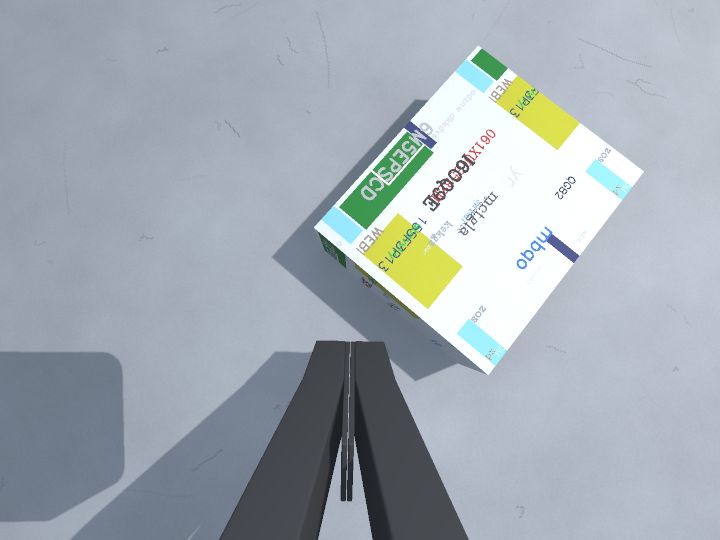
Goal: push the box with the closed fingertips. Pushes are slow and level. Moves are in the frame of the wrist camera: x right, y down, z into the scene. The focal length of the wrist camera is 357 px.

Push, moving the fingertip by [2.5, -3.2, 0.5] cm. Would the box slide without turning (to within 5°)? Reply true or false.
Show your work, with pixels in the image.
The push goes from [349, 365] to [420, 272].
In the image, it goes mostly up.
The center of mass is at [467, 213]. Projected to the push's height, it's at [475, 205].
The push's line passes through the center of mass.
Pushing up, through the center of mass, slides it with almost no turn.
Answer: true
